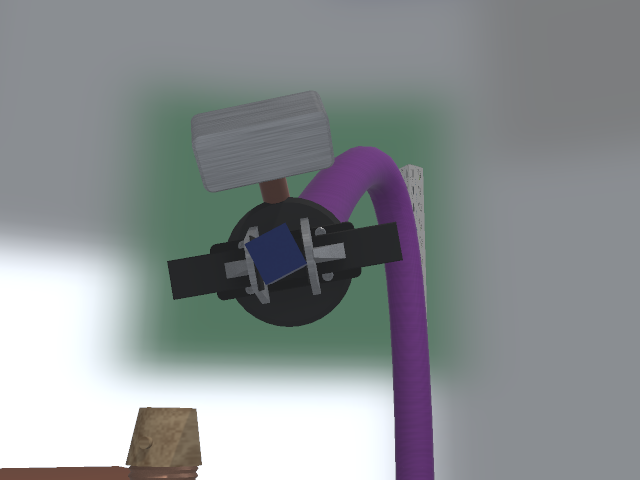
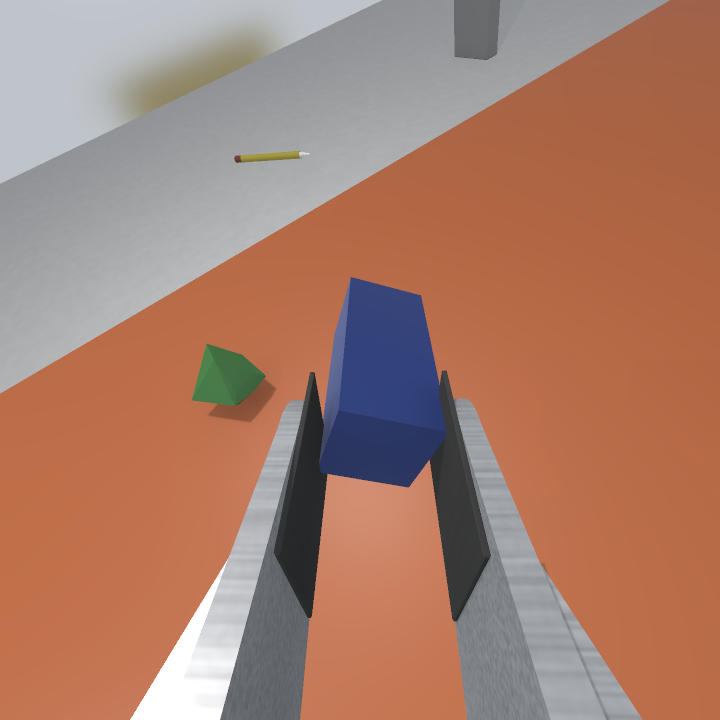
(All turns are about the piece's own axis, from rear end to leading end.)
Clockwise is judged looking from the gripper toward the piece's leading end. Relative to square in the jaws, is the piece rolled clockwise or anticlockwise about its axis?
Clockwise

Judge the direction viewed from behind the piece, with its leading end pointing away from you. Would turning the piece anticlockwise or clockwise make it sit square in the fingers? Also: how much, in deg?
18° anticlockwise

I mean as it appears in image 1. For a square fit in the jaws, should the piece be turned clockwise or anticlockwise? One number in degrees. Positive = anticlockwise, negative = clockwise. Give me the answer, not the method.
-18
